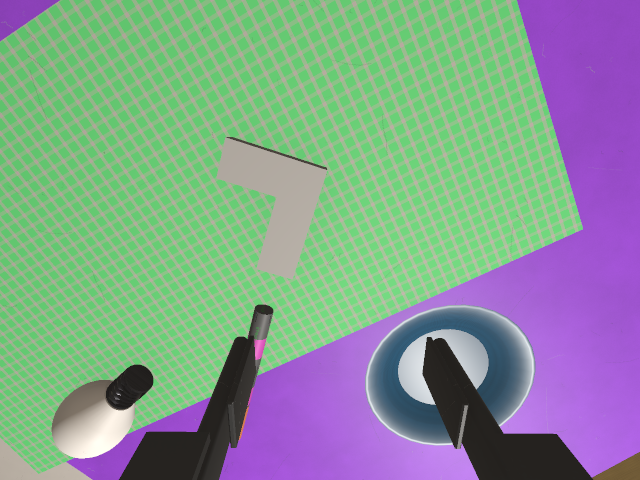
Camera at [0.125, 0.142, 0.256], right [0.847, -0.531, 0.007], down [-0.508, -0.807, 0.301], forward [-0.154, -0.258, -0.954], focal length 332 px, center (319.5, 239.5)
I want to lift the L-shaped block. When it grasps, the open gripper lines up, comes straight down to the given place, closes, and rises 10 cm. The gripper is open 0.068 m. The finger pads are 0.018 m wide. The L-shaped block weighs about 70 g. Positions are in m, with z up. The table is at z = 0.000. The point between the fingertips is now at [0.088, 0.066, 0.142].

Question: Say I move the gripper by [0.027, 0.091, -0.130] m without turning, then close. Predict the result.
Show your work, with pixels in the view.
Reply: Open fingertips: [244, 122] and [343, 124]
Their height above the table: 0.013 m
Way in: clear.
Between the pads: nothing. They close 0.004 m to the side of it.
Answer: The fingers miss it, and close on air.
